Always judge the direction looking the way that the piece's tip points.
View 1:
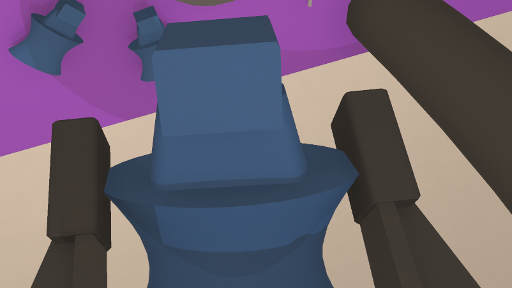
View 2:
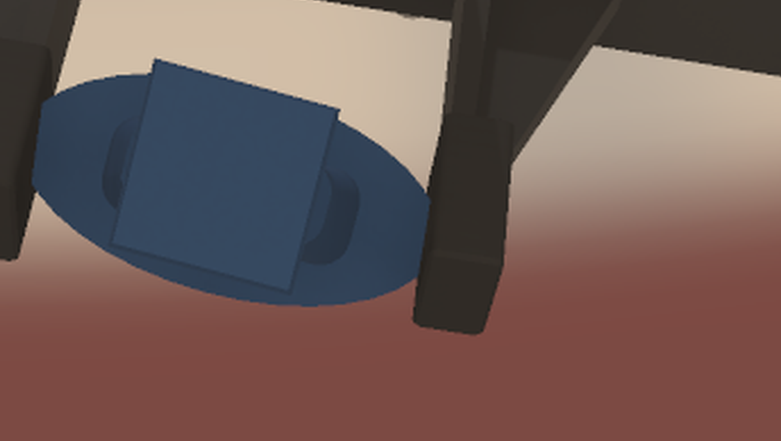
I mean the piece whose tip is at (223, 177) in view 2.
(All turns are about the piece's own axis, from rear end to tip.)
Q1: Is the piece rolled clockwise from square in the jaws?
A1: no
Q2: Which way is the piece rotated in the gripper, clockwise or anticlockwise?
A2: anticlockwise
